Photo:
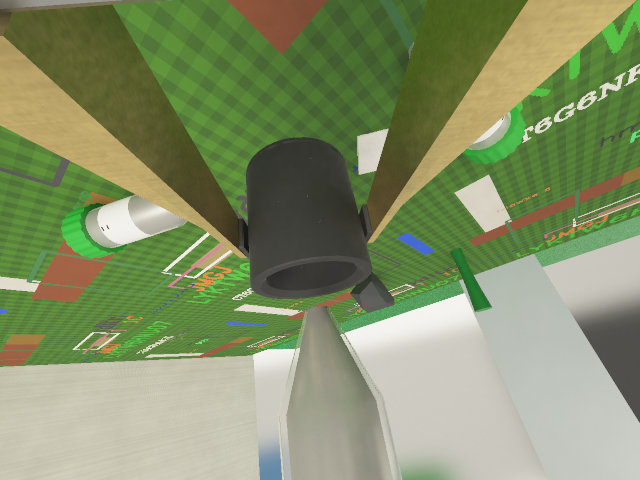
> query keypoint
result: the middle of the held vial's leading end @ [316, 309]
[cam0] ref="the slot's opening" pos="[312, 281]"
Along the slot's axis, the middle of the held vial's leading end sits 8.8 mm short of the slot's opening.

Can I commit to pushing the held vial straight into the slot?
Yes. It's lined up and straight, so guide it straight in.

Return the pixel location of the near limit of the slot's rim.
[310, 265]

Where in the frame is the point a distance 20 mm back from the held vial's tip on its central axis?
[327, 380]

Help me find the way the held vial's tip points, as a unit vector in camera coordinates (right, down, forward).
[-0.15, -0.89, 0.44]

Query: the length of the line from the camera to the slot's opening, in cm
8.9 cm

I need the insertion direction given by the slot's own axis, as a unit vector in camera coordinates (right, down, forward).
[-0.15, -0.89, 0.44]

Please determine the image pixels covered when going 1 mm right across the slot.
3.1

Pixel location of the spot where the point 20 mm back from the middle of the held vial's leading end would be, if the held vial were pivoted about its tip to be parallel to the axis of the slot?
[327, 380]

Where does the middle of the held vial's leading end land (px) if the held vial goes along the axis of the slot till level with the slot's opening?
[312, 281]

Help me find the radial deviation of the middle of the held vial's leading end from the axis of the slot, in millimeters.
0.0
